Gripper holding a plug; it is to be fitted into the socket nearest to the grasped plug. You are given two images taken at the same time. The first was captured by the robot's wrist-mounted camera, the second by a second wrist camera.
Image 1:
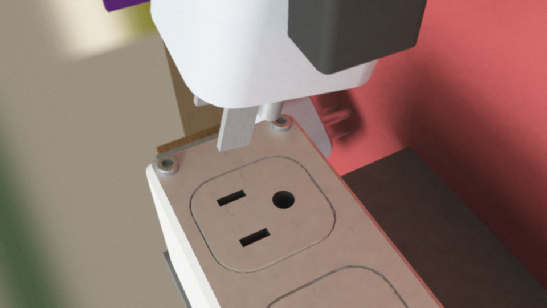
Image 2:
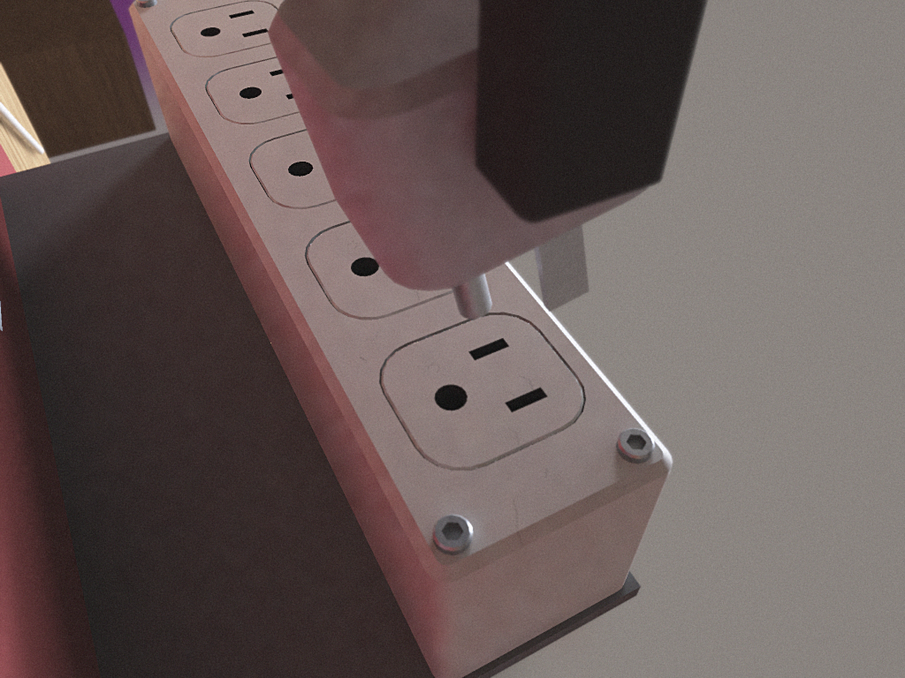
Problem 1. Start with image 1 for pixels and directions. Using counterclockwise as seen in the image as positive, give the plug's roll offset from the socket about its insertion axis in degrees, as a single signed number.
-2
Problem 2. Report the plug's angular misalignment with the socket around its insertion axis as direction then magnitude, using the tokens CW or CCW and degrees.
CW 2
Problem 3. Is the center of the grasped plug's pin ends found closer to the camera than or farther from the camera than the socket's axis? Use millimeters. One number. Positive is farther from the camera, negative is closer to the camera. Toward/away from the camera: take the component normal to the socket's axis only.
3.9
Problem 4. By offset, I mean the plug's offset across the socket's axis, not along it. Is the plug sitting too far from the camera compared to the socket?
Yes
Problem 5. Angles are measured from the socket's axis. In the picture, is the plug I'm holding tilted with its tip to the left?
Yes
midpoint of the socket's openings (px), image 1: (262, 208)
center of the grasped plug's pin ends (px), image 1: (243, 119)
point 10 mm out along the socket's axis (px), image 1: (261, 182)
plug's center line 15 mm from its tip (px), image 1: (256, 63)
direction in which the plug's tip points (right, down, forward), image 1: [-0.21, 0.65, 0.73]
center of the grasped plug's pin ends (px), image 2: (512, 290)
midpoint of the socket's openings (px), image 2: (481, 384)
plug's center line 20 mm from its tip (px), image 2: (487, 176)
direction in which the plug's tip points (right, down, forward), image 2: [0.21, 0.65, 0.73]
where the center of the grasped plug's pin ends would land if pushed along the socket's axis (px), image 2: (502, 401)
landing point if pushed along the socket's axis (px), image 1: (247, 196)
